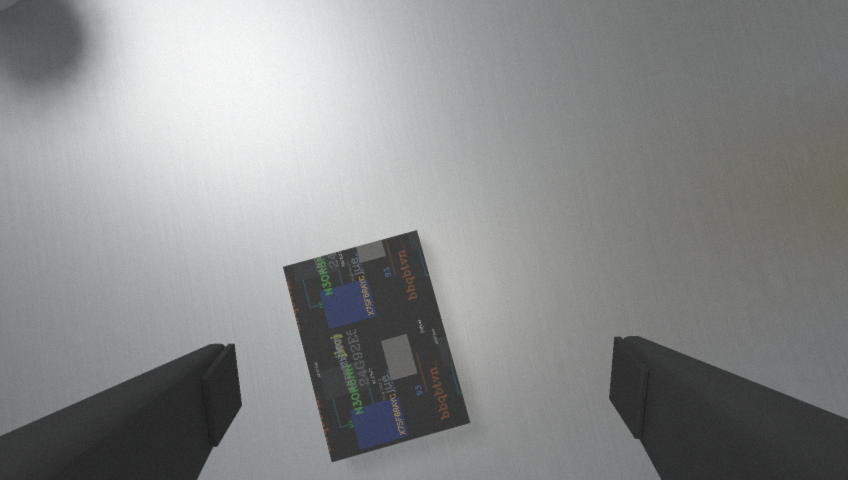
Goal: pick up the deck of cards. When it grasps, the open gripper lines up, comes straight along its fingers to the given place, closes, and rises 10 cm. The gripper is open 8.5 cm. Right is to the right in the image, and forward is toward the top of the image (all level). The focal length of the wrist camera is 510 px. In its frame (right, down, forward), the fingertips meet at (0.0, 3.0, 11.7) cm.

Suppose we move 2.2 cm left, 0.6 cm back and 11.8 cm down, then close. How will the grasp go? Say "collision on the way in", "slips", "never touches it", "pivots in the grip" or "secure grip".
secure grip

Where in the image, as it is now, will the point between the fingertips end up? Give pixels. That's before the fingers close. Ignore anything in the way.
(376, 343)
